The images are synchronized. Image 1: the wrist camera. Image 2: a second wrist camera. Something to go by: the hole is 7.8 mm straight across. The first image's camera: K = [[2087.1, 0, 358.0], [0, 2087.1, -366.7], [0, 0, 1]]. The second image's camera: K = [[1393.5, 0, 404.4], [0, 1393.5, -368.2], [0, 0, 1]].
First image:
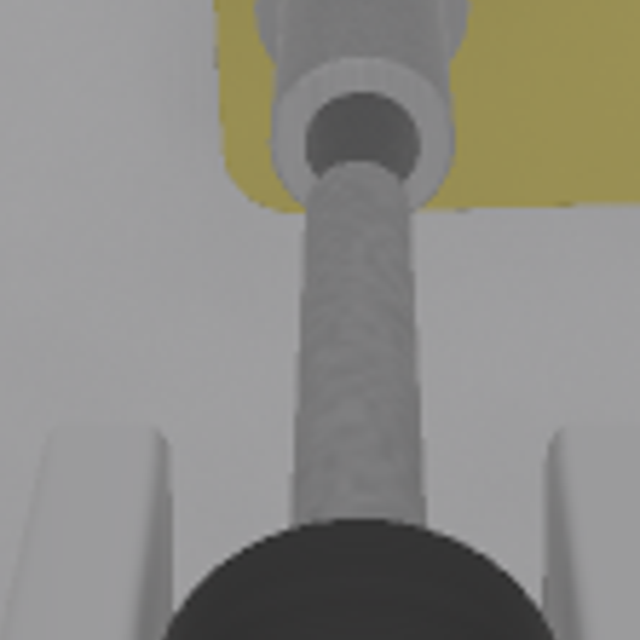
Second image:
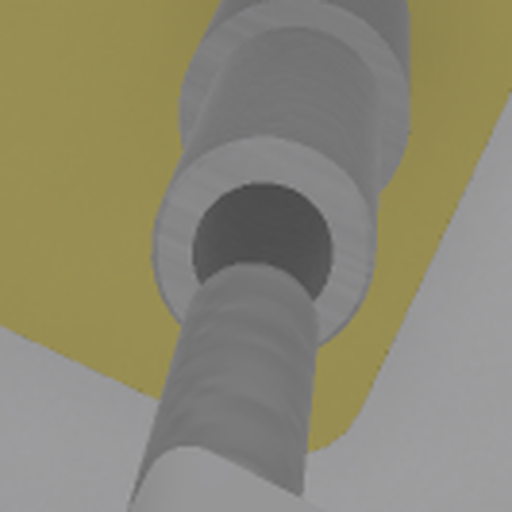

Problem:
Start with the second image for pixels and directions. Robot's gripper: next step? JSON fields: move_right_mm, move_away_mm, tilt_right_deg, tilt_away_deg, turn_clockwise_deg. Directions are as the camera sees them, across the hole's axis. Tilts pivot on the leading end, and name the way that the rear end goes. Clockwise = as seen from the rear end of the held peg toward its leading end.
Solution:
{"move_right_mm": -0.3, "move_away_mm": 0.2, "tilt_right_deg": -1, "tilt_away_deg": 0, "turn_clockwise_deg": 0}
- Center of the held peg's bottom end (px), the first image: [357, 209]
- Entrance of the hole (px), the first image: [362, 145]
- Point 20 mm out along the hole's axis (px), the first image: [363, 312]
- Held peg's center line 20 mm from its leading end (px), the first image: [358, 396]
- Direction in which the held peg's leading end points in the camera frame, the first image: [0.00, -0.23, 0.97]
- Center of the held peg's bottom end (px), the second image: [251, 330]
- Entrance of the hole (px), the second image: [262, 253]
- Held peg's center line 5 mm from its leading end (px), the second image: [240, 386]
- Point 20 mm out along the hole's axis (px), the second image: [212, 472]
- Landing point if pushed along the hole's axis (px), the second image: [268, 249]
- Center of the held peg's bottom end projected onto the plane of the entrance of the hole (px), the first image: [357, 142]
